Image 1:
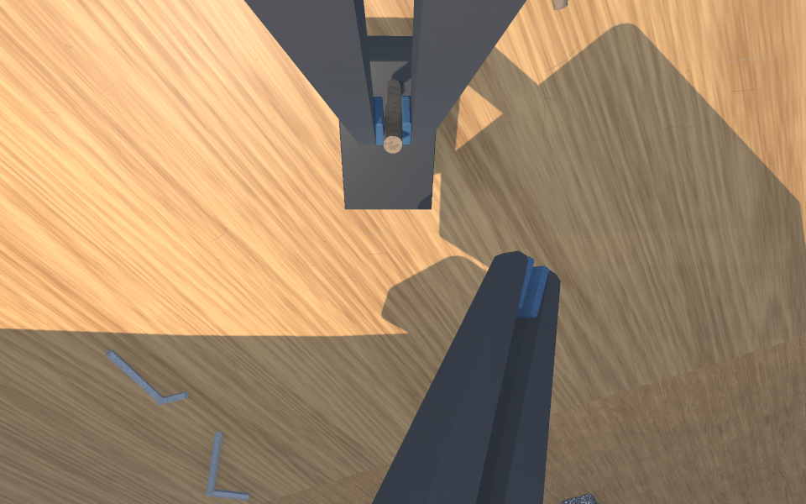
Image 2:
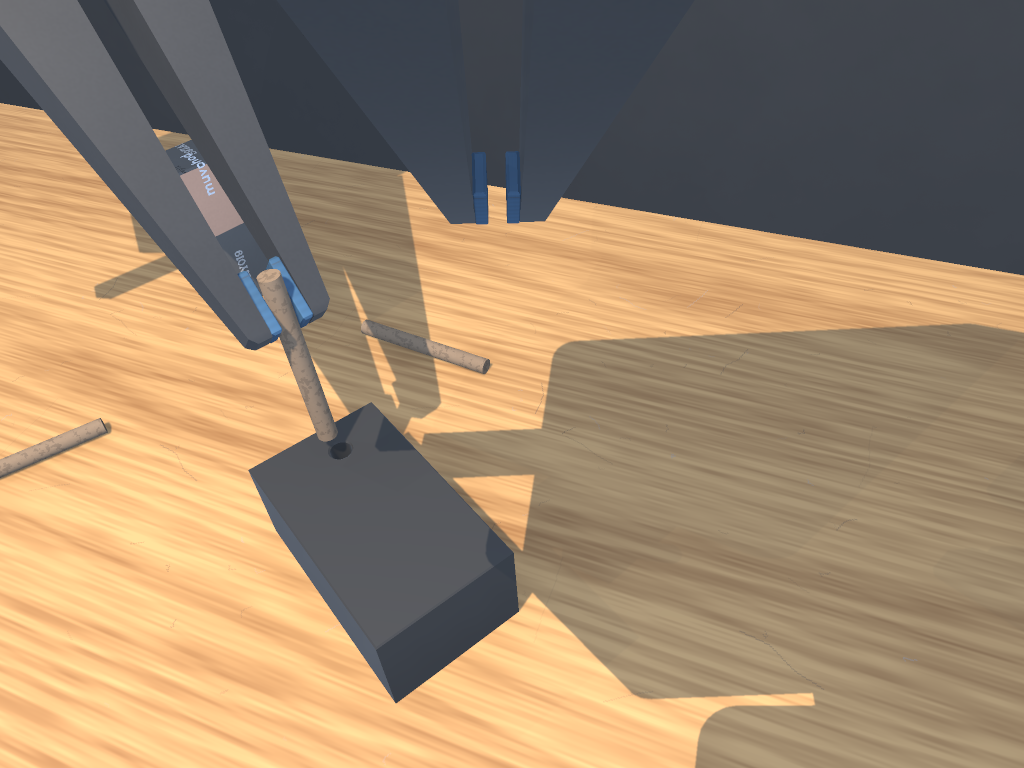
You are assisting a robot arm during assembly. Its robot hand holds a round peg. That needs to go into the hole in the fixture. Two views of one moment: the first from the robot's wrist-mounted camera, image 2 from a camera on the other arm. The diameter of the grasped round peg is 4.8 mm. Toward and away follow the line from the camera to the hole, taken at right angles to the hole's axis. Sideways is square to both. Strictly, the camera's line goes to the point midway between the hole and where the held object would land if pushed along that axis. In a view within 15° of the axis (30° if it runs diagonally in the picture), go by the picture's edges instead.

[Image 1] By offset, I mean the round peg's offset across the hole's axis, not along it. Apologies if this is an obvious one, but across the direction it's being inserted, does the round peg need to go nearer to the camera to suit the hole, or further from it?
further

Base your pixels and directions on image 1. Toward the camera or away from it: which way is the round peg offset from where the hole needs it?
Toward

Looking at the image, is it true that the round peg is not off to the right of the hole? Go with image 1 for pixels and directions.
Yes

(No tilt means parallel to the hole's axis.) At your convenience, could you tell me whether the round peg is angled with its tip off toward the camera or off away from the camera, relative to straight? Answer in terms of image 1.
Away
